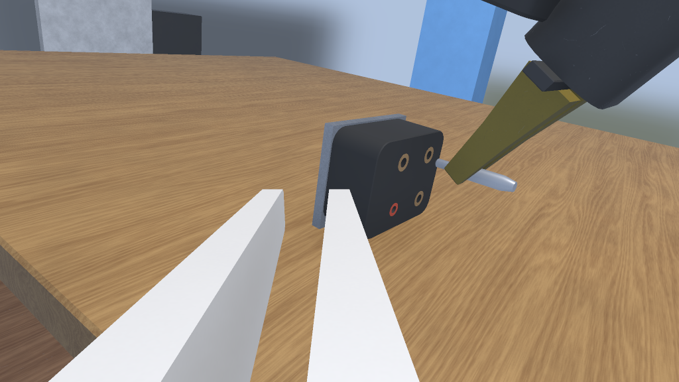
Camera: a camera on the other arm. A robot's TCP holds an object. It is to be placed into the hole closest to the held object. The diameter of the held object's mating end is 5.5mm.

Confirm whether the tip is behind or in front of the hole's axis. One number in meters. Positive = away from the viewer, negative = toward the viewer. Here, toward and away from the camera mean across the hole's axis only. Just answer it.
0.001

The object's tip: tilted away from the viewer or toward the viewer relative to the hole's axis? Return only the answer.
away

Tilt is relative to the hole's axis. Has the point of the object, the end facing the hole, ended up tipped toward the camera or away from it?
Away from it
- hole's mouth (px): (428, 155)
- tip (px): (436, 162)
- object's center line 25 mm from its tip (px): (473, 173)
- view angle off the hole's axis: 65.2°
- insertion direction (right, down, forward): [-0.75, -0.35, 0.56]
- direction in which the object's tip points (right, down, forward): [-0.72, -0.32, 0.62]
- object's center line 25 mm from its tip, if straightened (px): (473, 175)
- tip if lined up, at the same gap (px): (437, 158)
